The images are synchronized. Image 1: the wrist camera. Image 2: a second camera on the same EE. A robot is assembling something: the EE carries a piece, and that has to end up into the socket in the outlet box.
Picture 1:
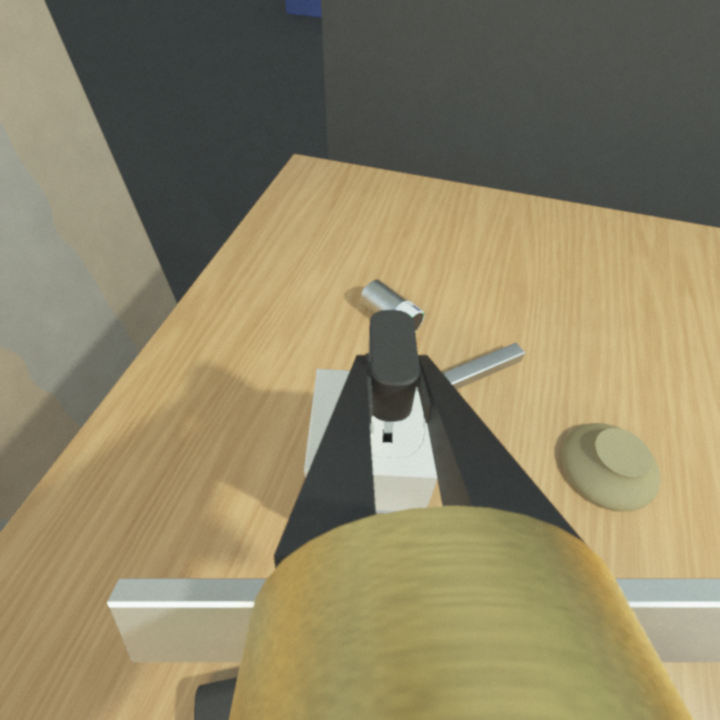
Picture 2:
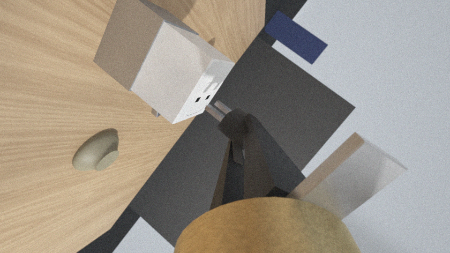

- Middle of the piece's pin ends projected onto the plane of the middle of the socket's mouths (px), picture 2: (203, 97)
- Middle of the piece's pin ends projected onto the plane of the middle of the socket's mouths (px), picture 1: (385, 416)
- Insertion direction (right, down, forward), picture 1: [0.00, 0.61, 0.79]

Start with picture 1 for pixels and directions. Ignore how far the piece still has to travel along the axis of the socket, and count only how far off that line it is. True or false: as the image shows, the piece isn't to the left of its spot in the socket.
False
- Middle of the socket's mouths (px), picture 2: (203, 98)
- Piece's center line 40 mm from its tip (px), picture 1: (392, 355)

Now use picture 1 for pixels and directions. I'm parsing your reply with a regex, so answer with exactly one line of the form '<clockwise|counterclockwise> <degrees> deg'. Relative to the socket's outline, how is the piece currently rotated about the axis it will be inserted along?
counterclockwise 3 deg

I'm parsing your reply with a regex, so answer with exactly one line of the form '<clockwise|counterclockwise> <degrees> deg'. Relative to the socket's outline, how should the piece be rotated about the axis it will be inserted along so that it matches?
clockwise 3 deg
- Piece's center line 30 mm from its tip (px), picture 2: (238, 125)
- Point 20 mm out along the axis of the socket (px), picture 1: (390, 394)
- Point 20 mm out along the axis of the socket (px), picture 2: (220, 112)
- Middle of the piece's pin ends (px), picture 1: (386, 406)
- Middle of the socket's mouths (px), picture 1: (387, 416)
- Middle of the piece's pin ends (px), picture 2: (211, 104)
